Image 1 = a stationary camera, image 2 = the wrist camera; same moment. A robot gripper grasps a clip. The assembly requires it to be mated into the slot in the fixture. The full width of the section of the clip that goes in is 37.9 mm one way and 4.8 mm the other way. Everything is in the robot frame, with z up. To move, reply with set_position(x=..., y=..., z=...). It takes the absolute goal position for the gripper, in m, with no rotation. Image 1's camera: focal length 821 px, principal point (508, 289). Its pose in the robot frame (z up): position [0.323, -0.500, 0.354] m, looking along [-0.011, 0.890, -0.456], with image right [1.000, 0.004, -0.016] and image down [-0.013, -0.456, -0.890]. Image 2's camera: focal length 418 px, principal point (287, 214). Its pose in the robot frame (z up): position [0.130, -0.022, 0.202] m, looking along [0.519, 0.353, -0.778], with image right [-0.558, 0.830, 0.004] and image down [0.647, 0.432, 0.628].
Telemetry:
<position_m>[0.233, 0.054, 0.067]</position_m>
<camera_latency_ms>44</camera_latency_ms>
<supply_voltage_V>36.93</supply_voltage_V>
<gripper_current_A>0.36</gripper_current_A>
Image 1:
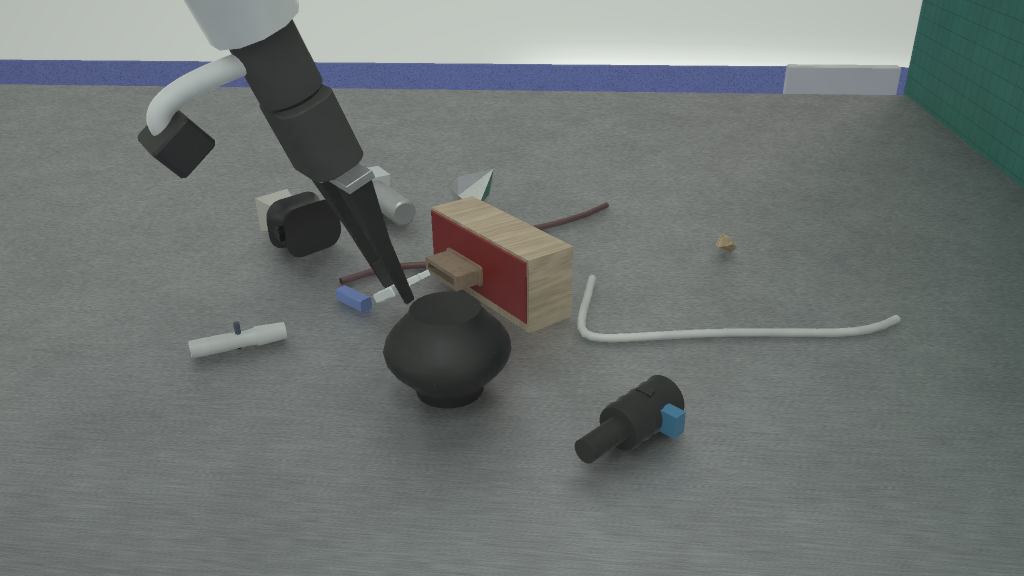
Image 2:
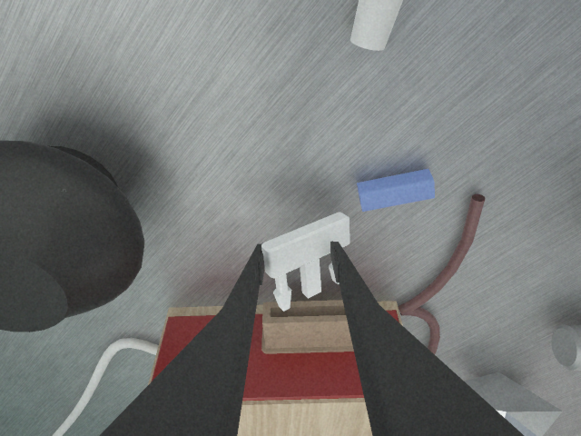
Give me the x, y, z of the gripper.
[0.233, 0.054, 0.067]
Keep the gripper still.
set_position(x=0.233, y=0.054, z=0.067)
